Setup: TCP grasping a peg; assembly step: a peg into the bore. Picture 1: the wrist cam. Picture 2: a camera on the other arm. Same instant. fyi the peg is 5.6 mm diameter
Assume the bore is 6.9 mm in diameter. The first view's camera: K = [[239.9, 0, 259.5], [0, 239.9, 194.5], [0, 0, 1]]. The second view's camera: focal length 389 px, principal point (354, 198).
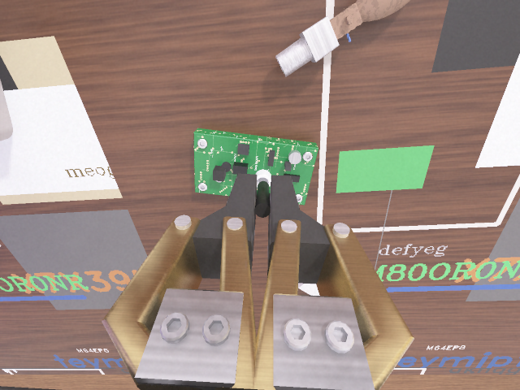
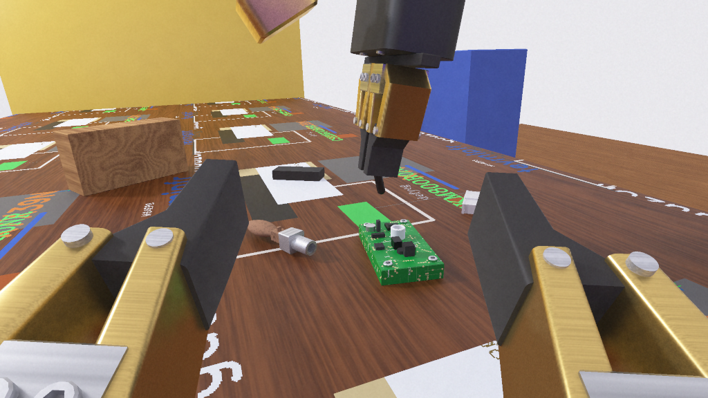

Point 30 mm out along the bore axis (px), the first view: (261, 210)
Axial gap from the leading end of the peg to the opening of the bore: 25.7 mm

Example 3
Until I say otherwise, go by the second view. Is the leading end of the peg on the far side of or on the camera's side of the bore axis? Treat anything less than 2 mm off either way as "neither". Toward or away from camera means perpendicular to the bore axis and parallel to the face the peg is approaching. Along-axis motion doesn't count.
Camera's side
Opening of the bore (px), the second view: (398, 227)
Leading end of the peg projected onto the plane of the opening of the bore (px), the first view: (264, 164)

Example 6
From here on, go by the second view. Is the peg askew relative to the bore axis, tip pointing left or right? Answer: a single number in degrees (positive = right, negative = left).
+11
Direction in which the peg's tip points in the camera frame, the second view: [0.22, 0.91, 0.36]
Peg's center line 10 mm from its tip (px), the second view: (379, 180)
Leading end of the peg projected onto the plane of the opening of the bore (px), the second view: (382, 228)
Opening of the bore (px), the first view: (262, 182)
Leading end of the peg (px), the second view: (381, 194)
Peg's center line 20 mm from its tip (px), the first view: (262, 199)
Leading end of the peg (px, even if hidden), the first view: (263, 185)

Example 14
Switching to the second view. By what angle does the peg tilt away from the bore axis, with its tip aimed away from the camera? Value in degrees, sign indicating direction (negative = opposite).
+3

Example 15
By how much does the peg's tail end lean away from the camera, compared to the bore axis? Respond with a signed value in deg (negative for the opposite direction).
-3
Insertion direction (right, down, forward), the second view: [0.03, 0.94, 0.33]
